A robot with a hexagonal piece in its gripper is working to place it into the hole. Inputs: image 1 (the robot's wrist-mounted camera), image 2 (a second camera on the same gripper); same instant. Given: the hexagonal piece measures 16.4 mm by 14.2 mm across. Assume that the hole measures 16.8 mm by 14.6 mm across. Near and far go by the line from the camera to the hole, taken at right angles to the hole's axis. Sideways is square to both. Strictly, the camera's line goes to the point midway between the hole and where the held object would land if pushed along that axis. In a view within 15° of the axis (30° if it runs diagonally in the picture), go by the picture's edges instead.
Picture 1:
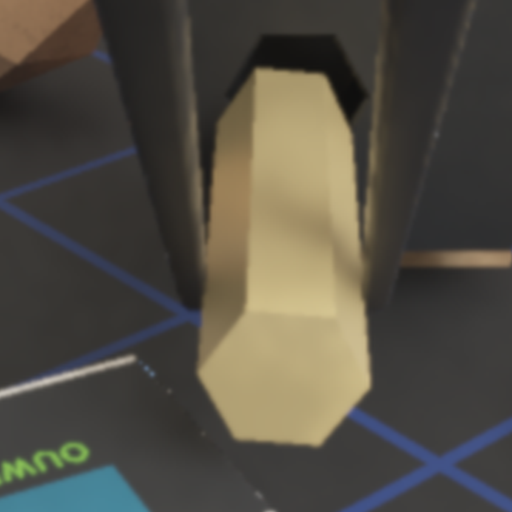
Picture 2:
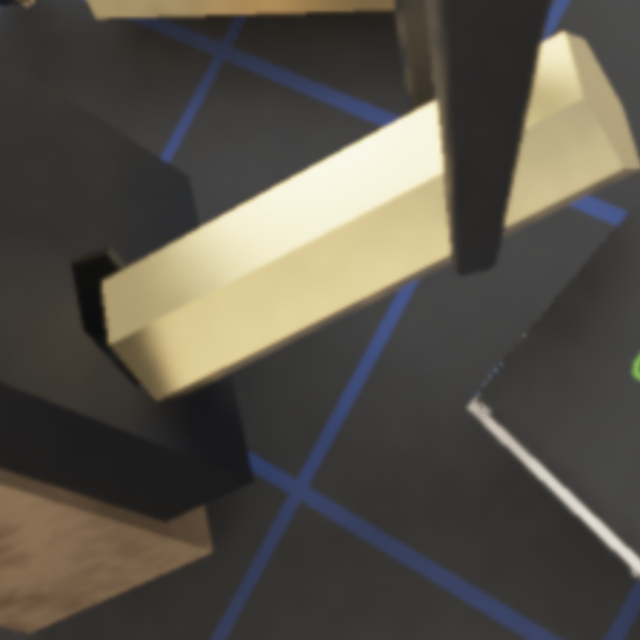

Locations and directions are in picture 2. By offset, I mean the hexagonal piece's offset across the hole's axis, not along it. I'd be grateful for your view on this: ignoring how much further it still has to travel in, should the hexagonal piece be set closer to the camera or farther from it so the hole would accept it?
closer
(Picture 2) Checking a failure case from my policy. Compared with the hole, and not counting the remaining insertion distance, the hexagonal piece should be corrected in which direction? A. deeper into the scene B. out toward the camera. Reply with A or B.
B
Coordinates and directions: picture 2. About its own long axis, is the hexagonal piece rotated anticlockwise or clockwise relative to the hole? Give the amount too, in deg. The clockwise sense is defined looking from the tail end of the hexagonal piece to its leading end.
clockwise, 5°
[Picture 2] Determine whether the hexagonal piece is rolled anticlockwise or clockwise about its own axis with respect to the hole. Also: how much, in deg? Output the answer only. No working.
clockwise, 5°
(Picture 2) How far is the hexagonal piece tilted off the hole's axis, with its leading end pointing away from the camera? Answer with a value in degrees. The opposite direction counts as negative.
0
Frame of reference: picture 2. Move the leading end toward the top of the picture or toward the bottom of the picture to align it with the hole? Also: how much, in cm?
up, 0.33 cm
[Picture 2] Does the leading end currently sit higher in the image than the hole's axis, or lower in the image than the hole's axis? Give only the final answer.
lower
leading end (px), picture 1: (284, 128)
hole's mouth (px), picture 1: (297, 98)
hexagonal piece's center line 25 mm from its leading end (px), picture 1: (284, 222)
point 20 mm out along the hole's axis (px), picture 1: (297, 170)
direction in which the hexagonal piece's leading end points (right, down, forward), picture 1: [0.00, -0.64, 0.77]
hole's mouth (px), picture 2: (123, 316)
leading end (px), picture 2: (147, 338)
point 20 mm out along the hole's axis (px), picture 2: (270, 239)
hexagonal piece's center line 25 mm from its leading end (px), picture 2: (332, 242)
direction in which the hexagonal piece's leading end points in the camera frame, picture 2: [-0.85, 0.37, 0.36]
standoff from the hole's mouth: 0.02 cm
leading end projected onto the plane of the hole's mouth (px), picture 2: (146, 338)
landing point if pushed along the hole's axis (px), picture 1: (284, 127)
